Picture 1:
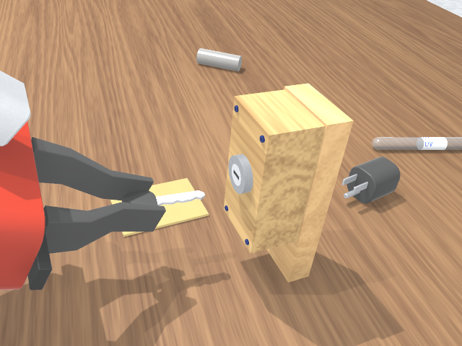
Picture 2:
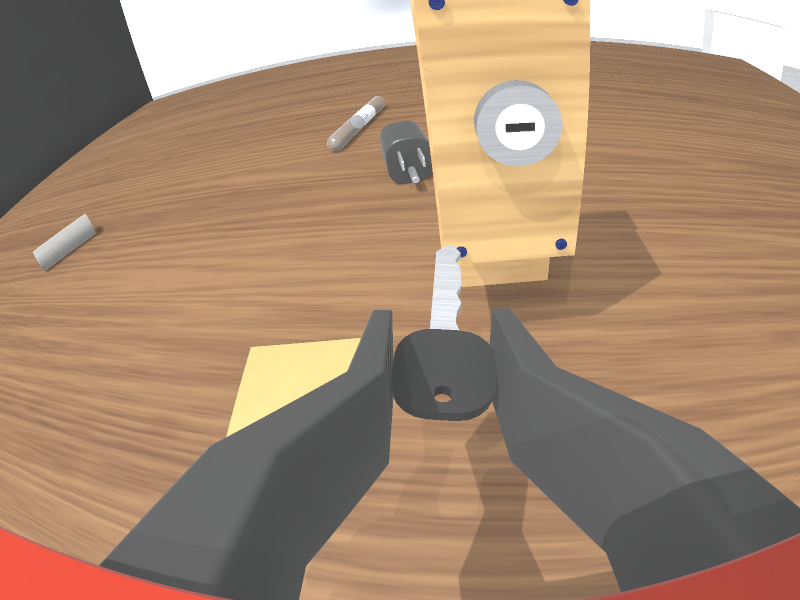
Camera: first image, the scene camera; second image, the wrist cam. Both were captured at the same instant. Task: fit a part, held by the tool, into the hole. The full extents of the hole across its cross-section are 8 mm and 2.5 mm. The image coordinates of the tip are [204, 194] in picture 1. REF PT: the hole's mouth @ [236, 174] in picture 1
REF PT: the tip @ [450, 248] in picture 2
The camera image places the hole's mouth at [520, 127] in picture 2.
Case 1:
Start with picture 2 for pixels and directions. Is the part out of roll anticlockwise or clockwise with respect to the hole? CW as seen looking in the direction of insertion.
clockwise
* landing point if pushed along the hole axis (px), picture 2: [447, 227]
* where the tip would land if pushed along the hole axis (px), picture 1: [219, 191]
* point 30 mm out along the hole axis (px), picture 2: [549, 178]
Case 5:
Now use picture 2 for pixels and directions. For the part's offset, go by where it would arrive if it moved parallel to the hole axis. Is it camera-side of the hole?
No.
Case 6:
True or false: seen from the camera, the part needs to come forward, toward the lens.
True
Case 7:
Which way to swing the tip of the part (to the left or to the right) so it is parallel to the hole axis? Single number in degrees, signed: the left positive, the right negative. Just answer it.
5
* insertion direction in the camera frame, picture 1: [0.92, -0.18, 0.36]
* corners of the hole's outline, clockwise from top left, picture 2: [505, 123], [534, 122], [534, 131], [505, 132]
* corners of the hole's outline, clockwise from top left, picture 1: [233, 169], [239, 177], [238, 180], [233, 172]
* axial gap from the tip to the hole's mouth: 10.8 mm
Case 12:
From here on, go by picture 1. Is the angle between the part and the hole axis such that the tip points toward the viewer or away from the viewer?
toward
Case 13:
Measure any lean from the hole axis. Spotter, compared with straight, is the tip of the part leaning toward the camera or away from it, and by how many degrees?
Toward the camera, 4°
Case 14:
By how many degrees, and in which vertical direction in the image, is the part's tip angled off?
3° down
